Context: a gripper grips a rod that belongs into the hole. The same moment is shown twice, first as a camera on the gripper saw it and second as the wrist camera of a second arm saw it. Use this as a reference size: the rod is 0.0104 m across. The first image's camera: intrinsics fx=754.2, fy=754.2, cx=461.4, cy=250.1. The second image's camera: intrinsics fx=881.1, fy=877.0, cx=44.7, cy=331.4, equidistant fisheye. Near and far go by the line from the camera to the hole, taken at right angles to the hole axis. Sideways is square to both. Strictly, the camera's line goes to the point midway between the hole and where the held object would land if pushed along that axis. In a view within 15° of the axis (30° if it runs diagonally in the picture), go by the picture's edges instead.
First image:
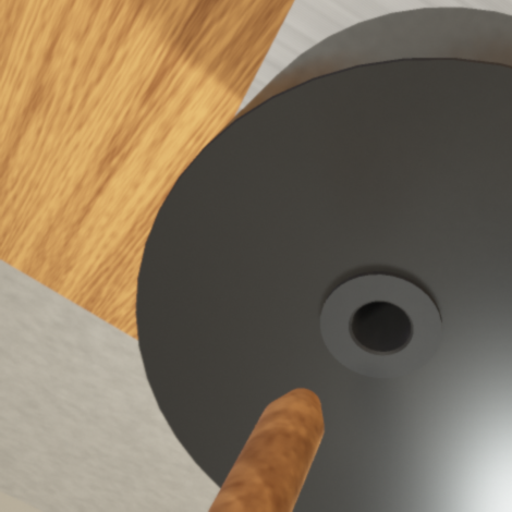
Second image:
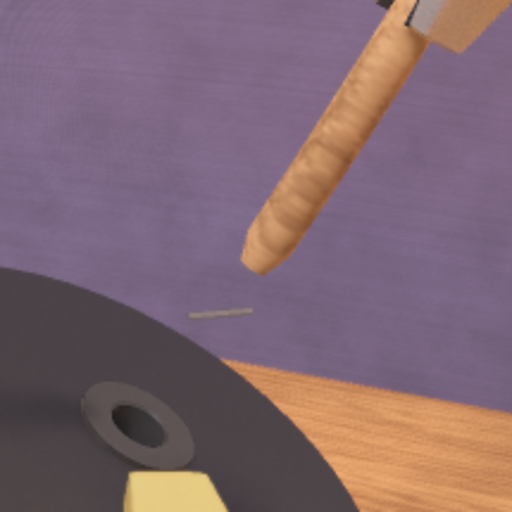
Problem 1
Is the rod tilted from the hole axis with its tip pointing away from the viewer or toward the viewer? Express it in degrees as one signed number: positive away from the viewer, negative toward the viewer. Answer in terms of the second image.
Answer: -5
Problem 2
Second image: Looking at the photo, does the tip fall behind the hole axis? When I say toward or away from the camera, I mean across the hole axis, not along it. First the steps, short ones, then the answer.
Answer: The second image: tip at (252, 267), hole at (140, 423)
The first image: tip at (303, 403), hole at (381, 328)
Let g be the gap along the axis, d the offset away from the second image's camera, and s the offset to the right in the second image
s ≈ 1.9 mm
In the second image it looks 40.8 mm out along the axis: 0.85 g + 0.53 d = 40.8
In the first image it looks -10.2 mm across the axis (right is positive): -0.87 d + 0.5 s = -10.2
Solving: g = 40.0 mm, d = 12.8 mm
Answer: Yes
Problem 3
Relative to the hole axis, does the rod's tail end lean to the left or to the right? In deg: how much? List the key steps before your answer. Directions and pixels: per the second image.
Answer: Tip at (252, 267)
50 mm back along its center line: (382, 68)
If it were straight, that would be at (377, 65)
The difference has a component of 6.5 px to the right
At about 5.05 px/mm, that's 6.5 / 5.05 = 1.3 mm
Its tail end leans asin(1.3 / 50) = 1° that way, so its tip points to the left
Answer: Right, 1°
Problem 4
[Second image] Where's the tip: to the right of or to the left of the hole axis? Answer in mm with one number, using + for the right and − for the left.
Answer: 1.9
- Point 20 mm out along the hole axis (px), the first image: (369, 382)
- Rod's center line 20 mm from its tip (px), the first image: (266, 479)
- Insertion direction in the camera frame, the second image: [-0.41, 0.76, 0.50]
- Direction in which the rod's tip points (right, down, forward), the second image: [-0.47, 0.78, 0.42]
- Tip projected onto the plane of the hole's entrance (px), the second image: (163, 404)
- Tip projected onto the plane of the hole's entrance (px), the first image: (341, 288)
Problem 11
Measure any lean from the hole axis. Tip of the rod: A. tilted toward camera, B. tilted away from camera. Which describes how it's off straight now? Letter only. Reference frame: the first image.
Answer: B
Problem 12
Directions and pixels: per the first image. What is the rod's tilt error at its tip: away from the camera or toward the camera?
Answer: The tip is off by 4° away from the camera.
